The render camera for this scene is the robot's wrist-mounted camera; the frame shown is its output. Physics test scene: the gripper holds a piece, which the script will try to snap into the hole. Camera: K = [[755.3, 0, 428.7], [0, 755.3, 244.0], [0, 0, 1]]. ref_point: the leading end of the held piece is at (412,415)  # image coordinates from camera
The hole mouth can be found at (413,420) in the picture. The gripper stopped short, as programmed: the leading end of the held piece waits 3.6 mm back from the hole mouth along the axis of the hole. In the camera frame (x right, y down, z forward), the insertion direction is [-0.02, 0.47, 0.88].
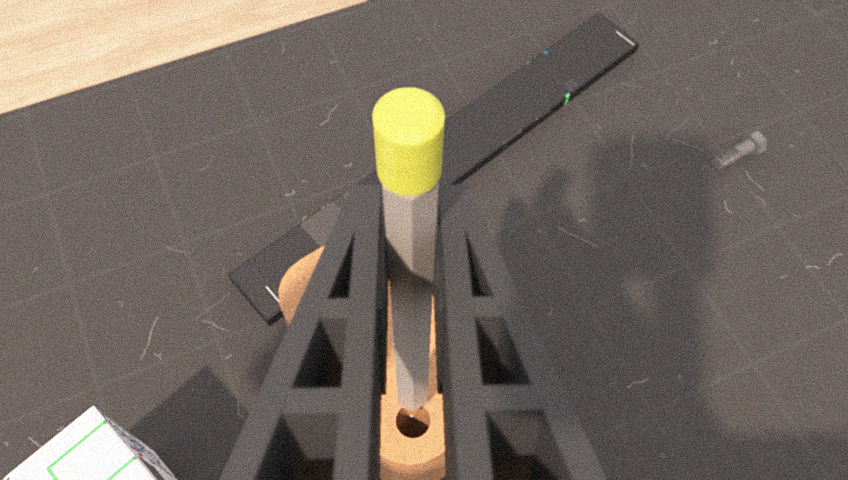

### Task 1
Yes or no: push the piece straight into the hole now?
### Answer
Yes. It's lined up and straight, so slide it straight in.

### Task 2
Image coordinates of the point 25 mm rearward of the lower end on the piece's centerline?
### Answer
(411,386)

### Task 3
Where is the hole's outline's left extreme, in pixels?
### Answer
(395,420)

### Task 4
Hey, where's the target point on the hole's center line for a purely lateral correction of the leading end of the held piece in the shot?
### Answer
(413,417)

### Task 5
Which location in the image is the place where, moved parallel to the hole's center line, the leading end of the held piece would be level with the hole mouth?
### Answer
(412,419)

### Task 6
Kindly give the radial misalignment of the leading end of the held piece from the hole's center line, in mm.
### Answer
0.4

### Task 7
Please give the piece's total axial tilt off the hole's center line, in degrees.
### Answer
0.4
